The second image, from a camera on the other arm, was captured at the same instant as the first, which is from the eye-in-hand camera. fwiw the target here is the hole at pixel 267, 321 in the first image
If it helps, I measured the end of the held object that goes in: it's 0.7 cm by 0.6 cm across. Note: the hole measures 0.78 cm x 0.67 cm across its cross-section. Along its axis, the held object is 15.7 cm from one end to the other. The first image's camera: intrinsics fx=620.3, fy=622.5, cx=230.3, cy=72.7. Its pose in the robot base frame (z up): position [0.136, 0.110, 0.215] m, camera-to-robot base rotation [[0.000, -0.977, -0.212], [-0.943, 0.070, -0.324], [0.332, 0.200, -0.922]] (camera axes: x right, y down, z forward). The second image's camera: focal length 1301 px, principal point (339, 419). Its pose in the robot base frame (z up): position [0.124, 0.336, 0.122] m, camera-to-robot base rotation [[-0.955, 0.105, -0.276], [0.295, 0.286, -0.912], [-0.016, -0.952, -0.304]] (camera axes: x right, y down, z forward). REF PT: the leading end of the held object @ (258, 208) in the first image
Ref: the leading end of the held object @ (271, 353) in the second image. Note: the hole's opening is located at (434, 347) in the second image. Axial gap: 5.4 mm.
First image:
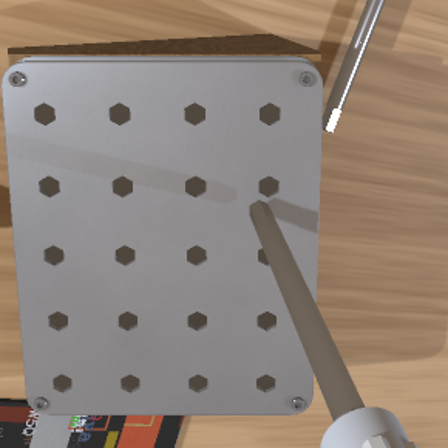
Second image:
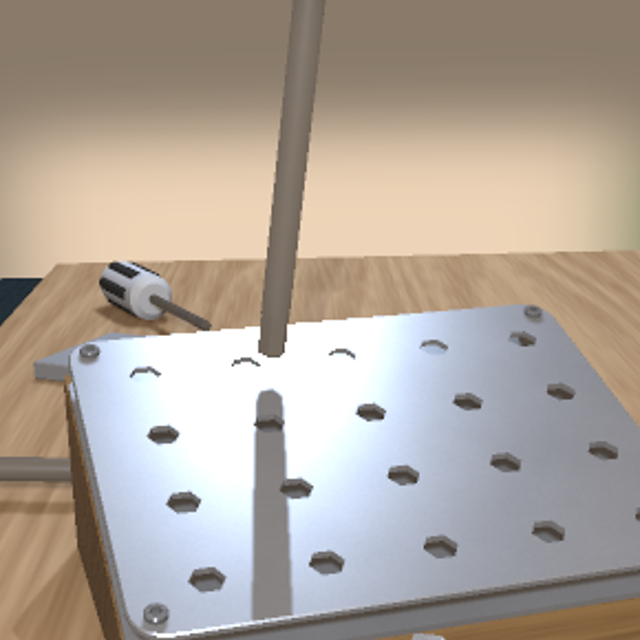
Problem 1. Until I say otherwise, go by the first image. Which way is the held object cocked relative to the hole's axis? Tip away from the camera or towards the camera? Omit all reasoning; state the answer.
Towards
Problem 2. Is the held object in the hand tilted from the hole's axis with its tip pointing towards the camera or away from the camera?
Towards
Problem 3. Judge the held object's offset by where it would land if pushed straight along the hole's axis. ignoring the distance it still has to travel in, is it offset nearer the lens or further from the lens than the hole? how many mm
nearer the lens, 44 mm
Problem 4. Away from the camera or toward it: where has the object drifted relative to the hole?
Toward it
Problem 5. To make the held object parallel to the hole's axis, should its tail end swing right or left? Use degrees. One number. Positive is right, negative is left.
-10
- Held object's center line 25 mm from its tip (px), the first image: (278, 253)
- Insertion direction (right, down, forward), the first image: [0.00, -0.21, 0.98]
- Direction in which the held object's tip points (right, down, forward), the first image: [-0.18, -0.30, 0.94]
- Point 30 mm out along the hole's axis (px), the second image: (449, 243)
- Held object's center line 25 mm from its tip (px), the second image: (281, 254)
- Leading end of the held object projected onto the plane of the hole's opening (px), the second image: (270, 371)
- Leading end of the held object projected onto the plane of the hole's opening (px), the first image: (257, 201)
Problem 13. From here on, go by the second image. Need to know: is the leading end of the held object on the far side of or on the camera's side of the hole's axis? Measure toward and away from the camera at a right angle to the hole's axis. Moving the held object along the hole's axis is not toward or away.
Camera's side
